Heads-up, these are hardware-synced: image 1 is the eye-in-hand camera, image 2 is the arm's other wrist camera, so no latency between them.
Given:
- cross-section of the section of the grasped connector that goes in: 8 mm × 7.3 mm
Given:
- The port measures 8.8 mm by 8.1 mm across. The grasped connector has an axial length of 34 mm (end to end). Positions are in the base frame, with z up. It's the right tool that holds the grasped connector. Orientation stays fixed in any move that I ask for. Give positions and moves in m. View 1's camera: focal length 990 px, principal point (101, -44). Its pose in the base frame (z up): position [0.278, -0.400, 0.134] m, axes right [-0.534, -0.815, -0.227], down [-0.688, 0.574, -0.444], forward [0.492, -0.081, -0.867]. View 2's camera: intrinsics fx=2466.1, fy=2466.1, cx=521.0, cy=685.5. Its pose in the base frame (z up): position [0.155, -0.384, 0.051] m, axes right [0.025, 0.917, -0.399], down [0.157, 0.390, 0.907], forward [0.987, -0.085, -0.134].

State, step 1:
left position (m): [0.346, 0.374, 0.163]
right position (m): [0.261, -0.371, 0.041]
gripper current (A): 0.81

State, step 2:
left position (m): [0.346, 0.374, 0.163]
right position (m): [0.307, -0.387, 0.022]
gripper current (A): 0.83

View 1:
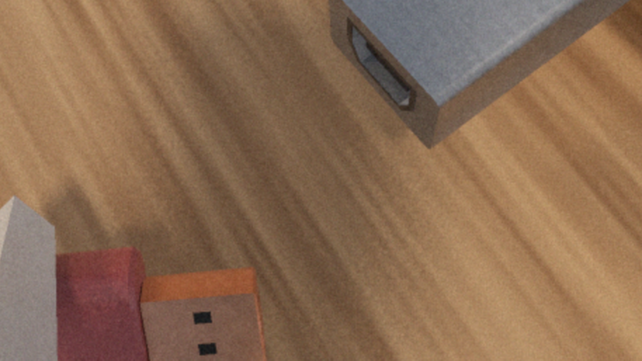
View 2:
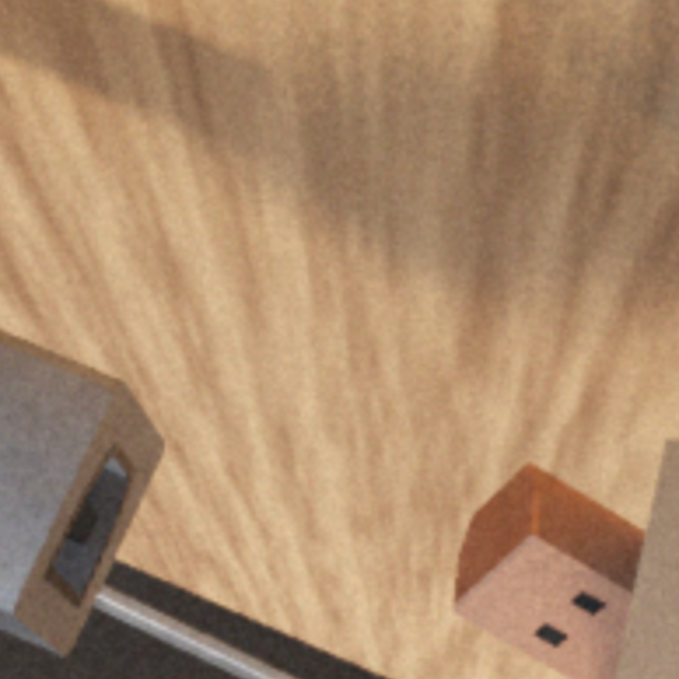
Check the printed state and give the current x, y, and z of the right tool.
[0.307, -0.387, 0.022]

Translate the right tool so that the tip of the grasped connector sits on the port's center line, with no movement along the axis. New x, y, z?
[0.318, -0.387, 0.030]
